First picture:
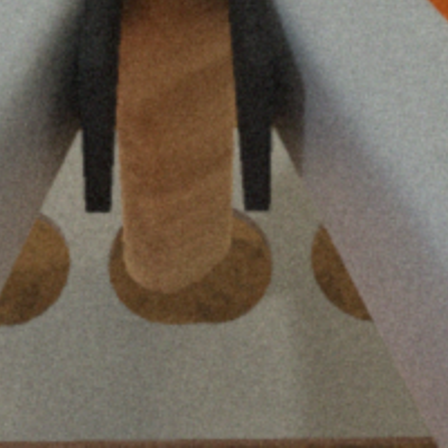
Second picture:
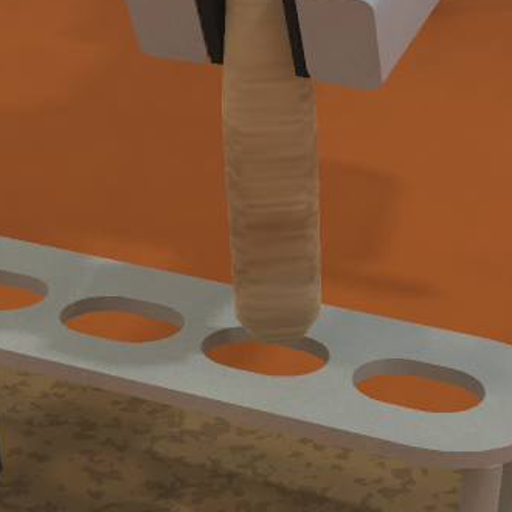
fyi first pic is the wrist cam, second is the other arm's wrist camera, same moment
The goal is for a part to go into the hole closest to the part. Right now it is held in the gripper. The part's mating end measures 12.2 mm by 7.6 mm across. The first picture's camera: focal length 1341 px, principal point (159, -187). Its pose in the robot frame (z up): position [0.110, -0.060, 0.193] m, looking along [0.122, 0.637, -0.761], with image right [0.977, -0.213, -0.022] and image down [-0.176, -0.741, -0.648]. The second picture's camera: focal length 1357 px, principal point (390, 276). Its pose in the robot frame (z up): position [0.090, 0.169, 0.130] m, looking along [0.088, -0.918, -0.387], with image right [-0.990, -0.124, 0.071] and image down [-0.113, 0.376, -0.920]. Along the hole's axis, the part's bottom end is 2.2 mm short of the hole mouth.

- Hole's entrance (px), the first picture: (190, 261)
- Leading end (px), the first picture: (178, 269)
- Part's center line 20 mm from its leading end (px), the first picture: (176, 159)
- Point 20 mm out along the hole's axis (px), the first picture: (189, 184)
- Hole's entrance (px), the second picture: (265, 350)
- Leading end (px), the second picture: (279, 334)
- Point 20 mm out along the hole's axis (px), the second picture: (270, 218)
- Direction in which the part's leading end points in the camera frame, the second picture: [-0.01, 0.85, 0.53]
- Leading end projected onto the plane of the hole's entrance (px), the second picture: (278, 347)
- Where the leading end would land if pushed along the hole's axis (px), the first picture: (178, 276)
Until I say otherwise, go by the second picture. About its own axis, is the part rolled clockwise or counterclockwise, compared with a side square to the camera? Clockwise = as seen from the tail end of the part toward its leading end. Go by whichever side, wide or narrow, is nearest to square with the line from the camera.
Counterclockwise
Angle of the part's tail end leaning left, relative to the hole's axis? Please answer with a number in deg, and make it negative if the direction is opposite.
+4.3
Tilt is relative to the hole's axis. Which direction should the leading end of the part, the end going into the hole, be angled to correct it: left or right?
left
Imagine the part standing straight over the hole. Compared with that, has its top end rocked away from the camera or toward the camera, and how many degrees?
Toward the camera, 9.2 degrees.
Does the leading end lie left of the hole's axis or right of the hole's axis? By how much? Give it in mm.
Right, 1.9 mm
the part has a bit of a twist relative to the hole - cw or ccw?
ccw
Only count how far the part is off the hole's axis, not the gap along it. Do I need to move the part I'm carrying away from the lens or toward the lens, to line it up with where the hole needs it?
I need to move it toward the lens.
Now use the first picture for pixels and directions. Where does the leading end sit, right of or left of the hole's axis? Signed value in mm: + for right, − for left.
-1.4
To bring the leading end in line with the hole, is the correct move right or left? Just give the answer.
Right
